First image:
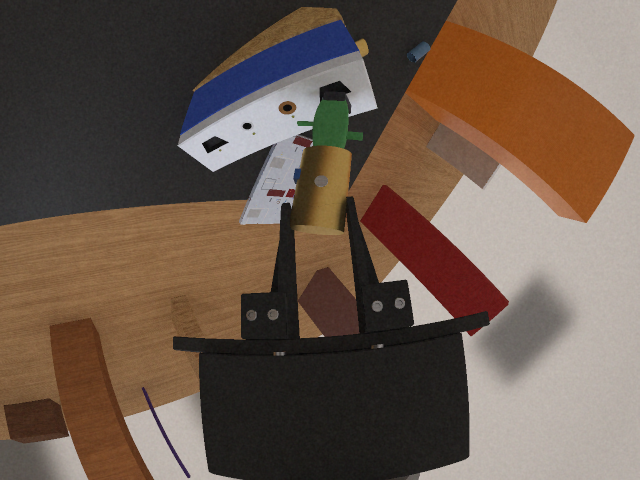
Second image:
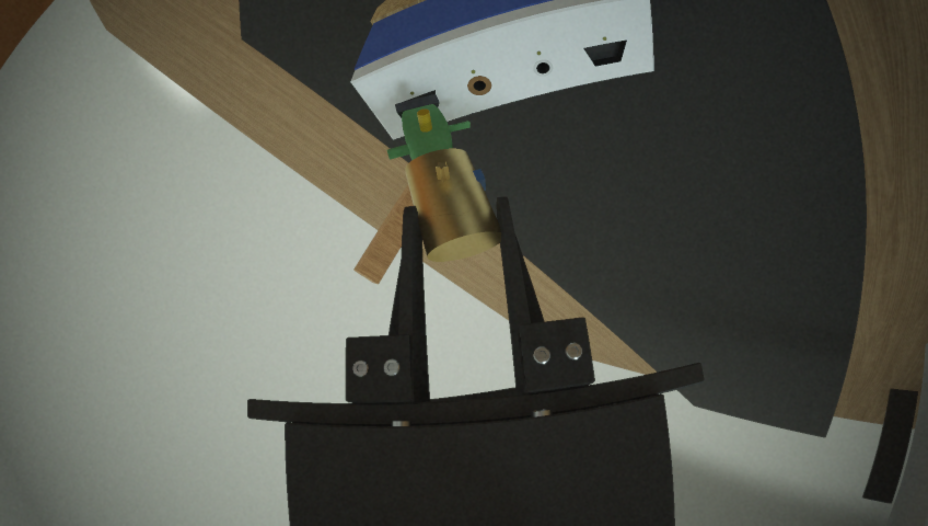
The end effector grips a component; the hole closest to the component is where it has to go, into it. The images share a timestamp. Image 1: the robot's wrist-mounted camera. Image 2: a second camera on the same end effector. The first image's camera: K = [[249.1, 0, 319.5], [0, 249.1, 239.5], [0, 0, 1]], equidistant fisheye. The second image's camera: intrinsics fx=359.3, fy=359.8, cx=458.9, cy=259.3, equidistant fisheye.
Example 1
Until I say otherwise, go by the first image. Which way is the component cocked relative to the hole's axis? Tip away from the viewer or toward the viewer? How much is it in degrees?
toward, 1.4°
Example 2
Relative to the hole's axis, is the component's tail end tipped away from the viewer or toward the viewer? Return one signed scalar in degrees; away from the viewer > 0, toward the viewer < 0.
1.4
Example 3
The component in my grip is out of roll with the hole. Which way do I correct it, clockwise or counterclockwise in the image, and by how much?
Counterclockwise, by 16.9°.
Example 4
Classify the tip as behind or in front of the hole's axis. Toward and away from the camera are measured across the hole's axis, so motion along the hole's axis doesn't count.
behind
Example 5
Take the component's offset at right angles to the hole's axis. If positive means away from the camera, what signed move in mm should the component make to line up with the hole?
-2.4 mm
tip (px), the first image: [335, 97]
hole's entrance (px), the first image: [332, 90]
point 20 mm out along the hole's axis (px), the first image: [338, 110]
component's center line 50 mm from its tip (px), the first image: [325, 162]
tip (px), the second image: [416, 107]
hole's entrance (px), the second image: [420, 105]
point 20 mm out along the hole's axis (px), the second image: [417, 131]
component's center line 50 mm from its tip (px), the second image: [440, 173]
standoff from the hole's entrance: 4.4 mm
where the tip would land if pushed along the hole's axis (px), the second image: [417, 102]
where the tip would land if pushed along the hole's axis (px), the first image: [334, 93]
